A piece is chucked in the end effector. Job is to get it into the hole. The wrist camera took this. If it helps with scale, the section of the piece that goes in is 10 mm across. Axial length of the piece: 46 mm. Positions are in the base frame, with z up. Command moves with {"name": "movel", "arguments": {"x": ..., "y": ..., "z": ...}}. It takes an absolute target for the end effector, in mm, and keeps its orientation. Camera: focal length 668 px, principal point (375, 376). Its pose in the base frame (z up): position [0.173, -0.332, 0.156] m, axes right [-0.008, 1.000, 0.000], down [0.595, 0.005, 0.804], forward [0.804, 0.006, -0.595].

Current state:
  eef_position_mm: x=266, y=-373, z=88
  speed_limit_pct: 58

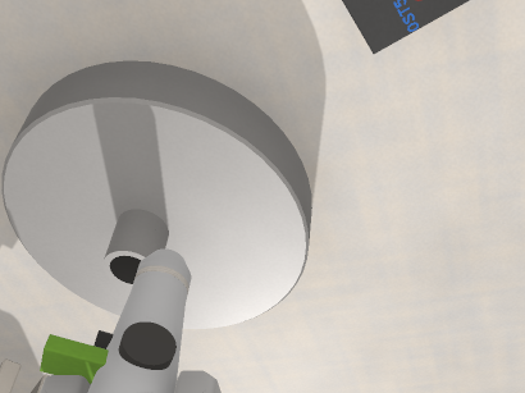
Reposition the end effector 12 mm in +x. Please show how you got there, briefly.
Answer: Now at x=266, y=-373, z=88
Move by x=12, y=0, z=0
x: 266 + 12 = 278
y: -373 + 0 = -373
z: 88 + 0 = 88
=> {"name": "movel", "arguments": {"x": 278, "y": -373, "z": 88}}
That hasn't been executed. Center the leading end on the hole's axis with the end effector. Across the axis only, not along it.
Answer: {"name": "movel", "arguments": {"x": 295, "y": -394, "z": 88}}
